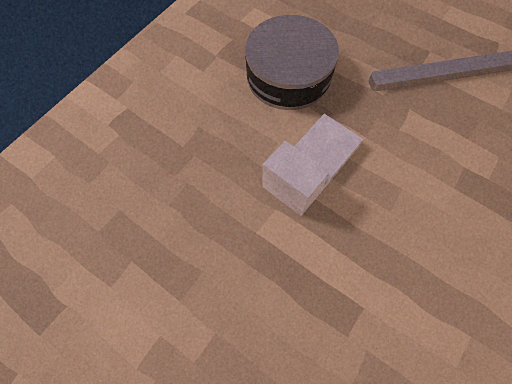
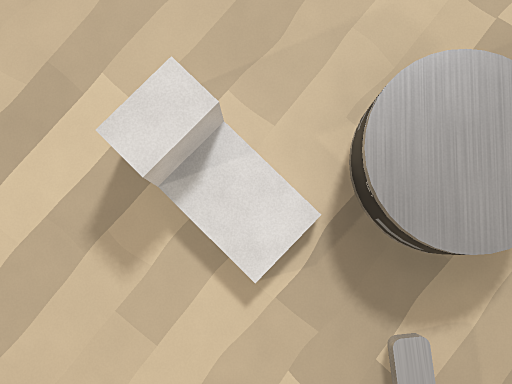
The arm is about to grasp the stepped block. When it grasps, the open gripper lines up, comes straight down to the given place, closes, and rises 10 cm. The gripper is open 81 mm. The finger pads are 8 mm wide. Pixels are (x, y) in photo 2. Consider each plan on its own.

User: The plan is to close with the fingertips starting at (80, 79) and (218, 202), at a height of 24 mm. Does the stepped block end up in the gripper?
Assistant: Yes

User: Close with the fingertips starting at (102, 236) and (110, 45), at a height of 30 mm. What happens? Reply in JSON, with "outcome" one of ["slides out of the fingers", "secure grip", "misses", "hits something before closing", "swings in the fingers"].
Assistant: {"outcome": "slides out of the fingers"}

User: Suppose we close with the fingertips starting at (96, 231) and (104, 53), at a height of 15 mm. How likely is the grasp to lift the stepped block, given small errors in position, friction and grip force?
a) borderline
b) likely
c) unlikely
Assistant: c

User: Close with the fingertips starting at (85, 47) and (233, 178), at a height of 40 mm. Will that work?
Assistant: Yes

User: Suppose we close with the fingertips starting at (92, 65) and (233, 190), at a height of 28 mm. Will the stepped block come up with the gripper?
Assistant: Yes.

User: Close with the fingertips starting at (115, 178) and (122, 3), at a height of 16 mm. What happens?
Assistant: A finger catches its edge, and pushes it aside.

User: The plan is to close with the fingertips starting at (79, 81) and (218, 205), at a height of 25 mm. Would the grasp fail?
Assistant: No.

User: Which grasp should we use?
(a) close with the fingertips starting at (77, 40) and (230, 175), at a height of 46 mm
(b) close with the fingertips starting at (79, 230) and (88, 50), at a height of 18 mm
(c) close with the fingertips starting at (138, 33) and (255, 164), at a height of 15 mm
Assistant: (c)
